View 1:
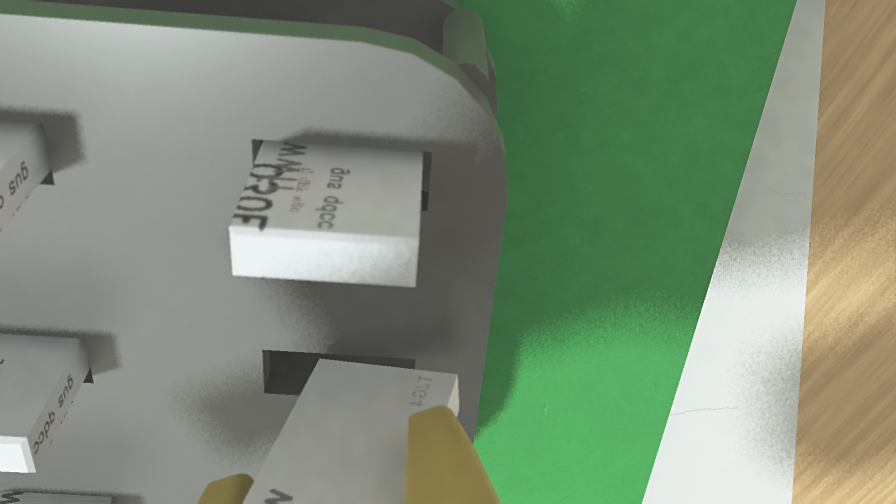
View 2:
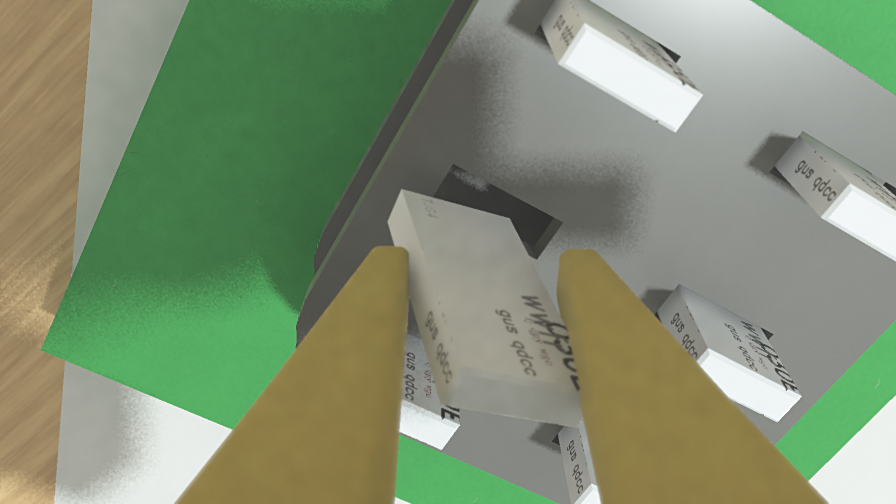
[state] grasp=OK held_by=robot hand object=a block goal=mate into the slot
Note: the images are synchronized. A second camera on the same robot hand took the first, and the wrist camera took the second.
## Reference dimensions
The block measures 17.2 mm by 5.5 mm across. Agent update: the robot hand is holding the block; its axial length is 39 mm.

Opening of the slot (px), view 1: (338, 376)
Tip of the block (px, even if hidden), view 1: (390, 380)
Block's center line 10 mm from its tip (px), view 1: (366, 439)
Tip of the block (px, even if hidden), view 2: (448, 218)
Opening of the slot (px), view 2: (496, 213)
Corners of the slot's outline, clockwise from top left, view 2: (453, 163), (563, 222), (536, 259), (428, 204)
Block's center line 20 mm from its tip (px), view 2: (481, 299)
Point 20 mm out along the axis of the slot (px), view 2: (505, 281)
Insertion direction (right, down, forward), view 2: [-0.01, -0.47, 0.88]
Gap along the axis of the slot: 3.3 mm
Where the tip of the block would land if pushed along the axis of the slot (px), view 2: (448, 208)
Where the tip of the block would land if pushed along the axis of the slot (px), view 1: (391, 362)
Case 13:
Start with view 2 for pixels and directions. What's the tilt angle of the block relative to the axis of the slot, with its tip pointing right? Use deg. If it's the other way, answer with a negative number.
-11
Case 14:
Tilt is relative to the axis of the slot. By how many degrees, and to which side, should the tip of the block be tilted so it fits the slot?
11° to the right
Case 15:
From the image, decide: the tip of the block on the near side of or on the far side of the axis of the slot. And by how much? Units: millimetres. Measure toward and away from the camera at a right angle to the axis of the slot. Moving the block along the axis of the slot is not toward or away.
1.5 mm to the near side
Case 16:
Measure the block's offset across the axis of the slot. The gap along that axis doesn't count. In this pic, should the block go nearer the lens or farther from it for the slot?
Farther
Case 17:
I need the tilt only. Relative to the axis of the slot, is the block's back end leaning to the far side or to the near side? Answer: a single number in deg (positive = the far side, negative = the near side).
7
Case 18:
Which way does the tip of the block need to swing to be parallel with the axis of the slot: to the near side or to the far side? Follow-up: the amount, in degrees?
7° to the far side
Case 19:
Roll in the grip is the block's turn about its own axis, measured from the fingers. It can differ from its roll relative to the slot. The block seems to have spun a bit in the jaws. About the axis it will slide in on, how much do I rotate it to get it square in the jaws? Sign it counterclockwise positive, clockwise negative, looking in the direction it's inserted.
22°
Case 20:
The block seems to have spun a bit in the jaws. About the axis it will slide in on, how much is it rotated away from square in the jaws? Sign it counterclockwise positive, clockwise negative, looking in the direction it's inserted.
-22°
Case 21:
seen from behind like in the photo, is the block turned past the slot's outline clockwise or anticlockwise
anticlockwise
